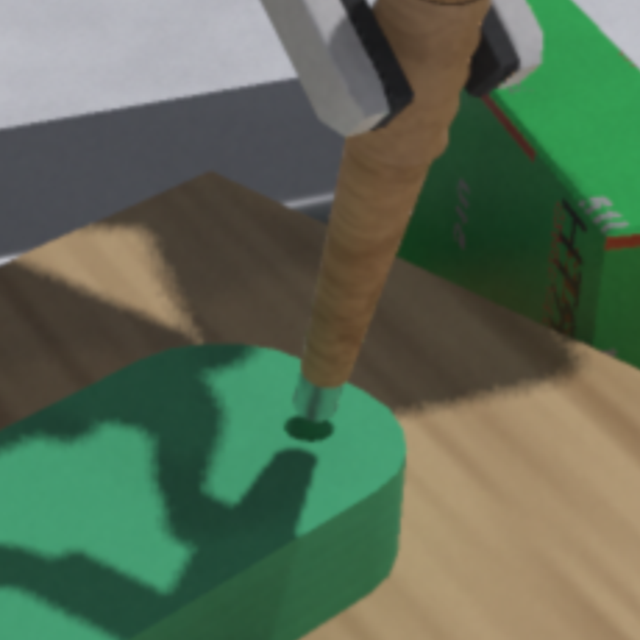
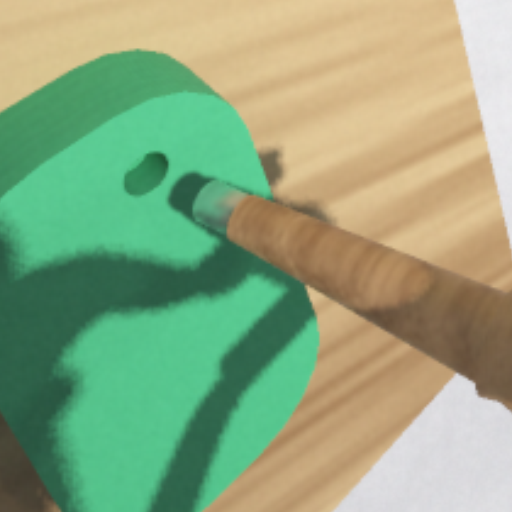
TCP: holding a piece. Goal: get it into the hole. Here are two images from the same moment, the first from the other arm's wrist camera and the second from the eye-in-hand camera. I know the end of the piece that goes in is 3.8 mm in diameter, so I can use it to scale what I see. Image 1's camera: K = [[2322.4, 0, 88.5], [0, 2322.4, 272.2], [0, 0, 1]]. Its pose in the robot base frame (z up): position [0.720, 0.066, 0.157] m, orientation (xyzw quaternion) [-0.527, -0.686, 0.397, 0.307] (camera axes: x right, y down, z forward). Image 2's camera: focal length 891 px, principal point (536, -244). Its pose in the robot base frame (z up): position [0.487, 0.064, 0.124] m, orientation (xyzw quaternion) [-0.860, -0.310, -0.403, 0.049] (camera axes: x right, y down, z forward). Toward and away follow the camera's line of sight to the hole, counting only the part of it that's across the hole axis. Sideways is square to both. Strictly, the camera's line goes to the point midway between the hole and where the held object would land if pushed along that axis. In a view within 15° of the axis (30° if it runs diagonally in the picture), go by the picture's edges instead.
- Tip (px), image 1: (314, 404)
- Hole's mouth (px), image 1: (308, 427)
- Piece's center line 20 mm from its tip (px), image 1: (361, 243)
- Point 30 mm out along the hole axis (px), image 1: (326, 119)
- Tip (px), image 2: (206, 200)
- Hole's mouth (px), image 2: (146, 174)
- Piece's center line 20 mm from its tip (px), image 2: (375, 281)
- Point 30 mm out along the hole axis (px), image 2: (317, 364)
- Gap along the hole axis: 5.0 mm
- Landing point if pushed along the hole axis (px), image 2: (183, 175)
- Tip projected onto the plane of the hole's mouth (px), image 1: (311, 453)
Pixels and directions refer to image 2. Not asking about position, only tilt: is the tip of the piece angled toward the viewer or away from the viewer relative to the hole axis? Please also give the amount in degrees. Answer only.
Toward, 10.6°
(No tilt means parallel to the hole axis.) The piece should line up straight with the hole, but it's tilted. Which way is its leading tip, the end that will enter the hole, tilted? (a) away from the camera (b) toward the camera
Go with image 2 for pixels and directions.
b
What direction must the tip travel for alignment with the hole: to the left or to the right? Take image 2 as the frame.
Left
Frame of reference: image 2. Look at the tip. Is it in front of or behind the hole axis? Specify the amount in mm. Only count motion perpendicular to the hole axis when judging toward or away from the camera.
Behind, 3.5 mm
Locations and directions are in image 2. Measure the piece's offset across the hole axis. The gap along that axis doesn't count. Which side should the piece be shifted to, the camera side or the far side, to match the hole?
The camera side, 3.5 mm.
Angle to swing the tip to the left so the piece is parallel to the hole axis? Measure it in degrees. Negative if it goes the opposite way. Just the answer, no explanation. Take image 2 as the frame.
-14.7
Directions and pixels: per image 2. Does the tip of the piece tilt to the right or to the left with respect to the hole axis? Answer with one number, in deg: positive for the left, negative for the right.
14.7
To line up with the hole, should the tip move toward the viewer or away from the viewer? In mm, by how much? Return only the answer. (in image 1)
Away, 4.1 mm
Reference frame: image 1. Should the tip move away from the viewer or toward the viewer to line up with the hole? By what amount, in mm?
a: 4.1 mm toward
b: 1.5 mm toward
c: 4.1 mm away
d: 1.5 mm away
c
